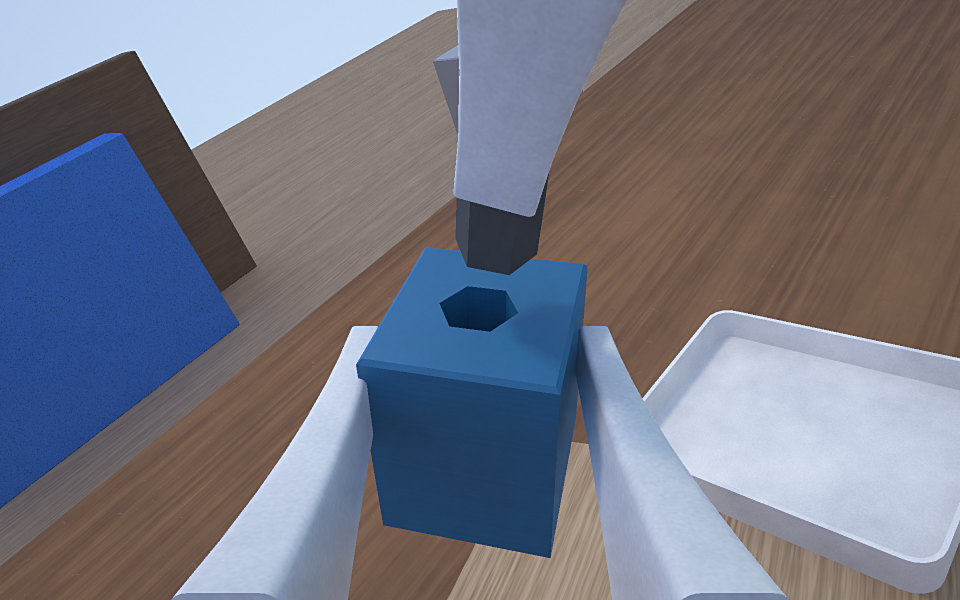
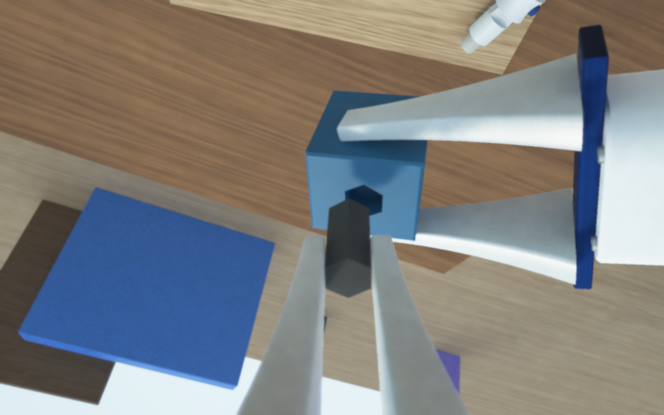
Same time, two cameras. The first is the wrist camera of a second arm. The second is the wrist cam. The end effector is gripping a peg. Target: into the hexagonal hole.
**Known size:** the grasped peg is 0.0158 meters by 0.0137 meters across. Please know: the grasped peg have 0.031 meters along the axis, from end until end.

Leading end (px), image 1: (496, 246)
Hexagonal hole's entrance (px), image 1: (478, 307)
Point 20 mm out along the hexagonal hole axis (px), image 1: (475, 218)
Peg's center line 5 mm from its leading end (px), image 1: (497, 226)
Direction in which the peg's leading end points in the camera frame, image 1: [-0.05, 0.68, 0.73]
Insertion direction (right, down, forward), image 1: [0.02, 0.81, 0.58]
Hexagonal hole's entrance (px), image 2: (363, 201)
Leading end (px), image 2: (349, 217)
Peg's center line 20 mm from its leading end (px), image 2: (348, 254)
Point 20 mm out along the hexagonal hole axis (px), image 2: (353, 239)
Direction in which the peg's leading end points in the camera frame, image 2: [0.04, -0.56, 0.82]
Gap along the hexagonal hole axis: 13 mm
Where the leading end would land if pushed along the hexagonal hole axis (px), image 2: (355, 194)
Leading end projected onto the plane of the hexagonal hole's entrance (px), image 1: (496, 301)

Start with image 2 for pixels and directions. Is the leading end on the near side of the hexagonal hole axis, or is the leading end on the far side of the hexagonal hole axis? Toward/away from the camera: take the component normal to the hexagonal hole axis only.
Near side

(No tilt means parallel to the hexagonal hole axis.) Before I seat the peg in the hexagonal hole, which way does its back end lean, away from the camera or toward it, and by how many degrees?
Toward the camera, by 9 degrees.

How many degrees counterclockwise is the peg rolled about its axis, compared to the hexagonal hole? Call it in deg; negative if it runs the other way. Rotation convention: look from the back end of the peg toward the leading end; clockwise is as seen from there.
1

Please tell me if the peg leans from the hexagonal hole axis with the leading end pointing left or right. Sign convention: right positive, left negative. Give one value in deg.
-9
